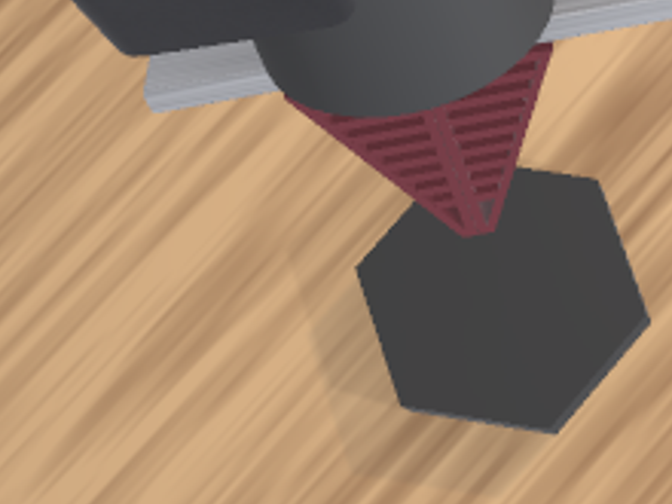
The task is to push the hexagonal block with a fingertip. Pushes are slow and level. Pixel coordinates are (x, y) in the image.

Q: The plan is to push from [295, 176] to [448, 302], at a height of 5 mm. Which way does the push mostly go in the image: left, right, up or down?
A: right

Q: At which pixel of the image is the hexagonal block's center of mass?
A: [504, 295]

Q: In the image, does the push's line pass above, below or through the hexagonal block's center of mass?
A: Below it

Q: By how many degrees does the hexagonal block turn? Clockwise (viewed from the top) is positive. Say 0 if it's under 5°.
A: -15
